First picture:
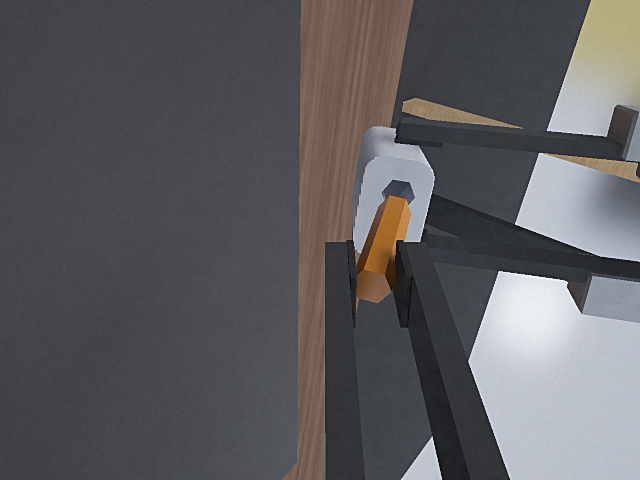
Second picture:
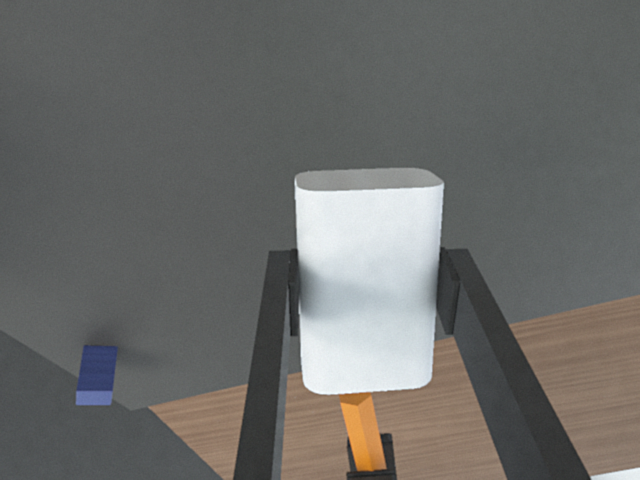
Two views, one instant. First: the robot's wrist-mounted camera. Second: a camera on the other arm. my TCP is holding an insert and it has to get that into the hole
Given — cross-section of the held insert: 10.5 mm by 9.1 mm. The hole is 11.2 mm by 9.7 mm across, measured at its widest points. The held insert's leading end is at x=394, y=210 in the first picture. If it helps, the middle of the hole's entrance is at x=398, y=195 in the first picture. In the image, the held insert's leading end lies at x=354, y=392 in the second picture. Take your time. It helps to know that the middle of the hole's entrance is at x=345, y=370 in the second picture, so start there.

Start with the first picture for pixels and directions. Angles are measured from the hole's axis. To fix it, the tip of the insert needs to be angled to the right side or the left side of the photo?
It needs to be angled to the left side.

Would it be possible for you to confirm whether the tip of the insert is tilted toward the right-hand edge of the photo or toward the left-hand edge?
It is tilted toward the right-hand edge.

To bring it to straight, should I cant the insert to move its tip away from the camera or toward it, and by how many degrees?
Tip away from the camera, 6°

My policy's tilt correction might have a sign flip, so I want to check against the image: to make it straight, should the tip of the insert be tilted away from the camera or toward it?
The tip should be tilted away from the camera.

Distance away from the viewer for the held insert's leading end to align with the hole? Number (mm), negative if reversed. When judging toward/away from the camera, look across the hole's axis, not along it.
-1.9

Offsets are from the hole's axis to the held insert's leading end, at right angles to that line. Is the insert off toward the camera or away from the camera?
away from the camera
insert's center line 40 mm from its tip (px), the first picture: x=371, y=283
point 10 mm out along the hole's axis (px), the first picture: x=400, y=204
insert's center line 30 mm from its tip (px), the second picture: x=369, y=457
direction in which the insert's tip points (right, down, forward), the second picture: [-0.19, -0.84, -0.50]
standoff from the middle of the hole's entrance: 8.3 mm
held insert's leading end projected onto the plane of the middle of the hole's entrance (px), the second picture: x=354, y=367
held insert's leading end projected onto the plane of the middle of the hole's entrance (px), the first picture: x=393, y=202

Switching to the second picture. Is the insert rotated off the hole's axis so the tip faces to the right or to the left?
left

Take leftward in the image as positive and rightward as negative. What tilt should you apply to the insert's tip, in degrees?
-9°
